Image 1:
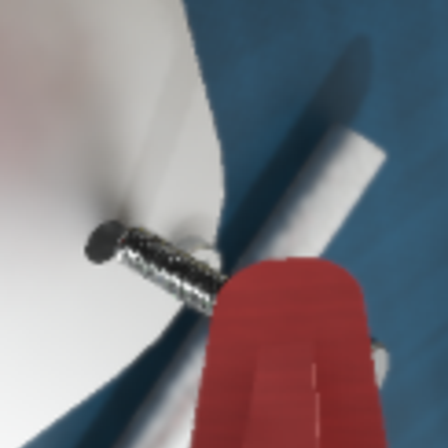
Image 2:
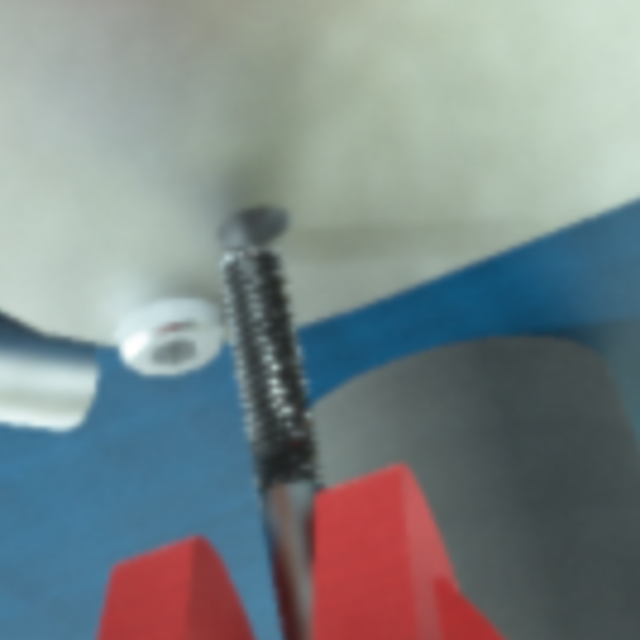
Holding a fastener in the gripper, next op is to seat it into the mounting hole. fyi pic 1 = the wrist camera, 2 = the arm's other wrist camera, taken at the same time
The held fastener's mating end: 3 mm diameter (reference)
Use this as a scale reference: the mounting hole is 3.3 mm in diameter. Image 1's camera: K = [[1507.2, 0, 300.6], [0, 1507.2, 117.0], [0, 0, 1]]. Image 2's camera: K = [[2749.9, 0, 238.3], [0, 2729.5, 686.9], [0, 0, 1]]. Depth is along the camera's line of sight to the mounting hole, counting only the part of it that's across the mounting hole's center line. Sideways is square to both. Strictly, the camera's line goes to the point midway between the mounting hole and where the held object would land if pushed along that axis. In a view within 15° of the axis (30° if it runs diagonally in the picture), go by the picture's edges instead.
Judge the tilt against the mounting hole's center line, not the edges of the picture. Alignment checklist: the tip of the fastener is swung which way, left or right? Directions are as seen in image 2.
right

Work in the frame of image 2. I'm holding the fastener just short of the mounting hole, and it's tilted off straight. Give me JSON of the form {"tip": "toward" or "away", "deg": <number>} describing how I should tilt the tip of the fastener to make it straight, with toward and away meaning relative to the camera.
{"tip": "away", "deg": 11.2}

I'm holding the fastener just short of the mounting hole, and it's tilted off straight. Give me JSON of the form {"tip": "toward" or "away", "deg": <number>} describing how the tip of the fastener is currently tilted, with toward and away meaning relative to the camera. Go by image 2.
{"tip": "toward", "deg": 11.2}

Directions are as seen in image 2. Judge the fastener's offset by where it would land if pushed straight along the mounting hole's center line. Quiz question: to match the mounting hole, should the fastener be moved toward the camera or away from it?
Toward it

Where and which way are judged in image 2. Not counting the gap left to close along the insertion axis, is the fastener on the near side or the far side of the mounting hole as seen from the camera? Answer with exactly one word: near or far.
far
